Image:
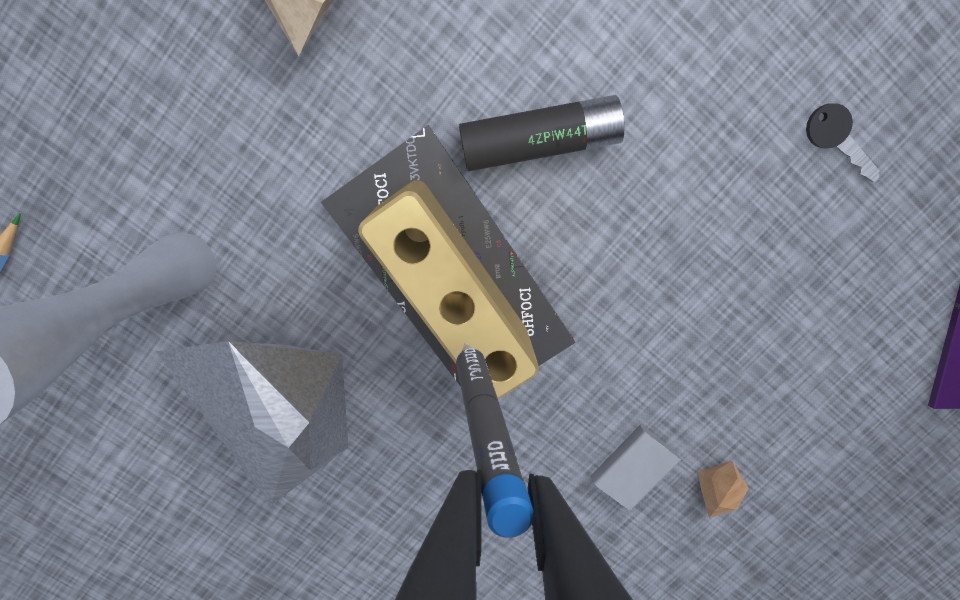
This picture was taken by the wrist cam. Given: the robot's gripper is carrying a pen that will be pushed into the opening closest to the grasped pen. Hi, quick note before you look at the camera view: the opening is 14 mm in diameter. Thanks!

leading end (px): [466, 344]
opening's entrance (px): [457, 308]
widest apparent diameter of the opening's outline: 34 px
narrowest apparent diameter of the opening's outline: 33 px
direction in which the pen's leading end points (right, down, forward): [-0.11, -0.29, 0.95]
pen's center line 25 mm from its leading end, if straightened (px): [466, 370]
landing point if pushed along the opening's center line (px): [465, 327]
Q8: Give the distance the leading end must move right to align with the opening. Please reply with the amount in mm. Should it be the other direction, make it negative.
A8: -3.3
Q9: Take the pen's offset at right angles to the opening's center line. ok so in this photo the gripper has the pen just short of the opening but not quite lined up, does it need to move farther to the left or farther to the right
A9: farther to the left
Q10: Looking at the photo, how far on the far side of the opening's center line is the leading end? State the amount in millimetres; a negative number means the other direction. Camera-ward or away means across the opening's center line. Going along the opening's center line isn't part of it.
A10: 8.2
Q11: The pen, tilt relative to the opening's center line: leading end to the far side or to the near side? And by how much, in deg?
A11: 0°
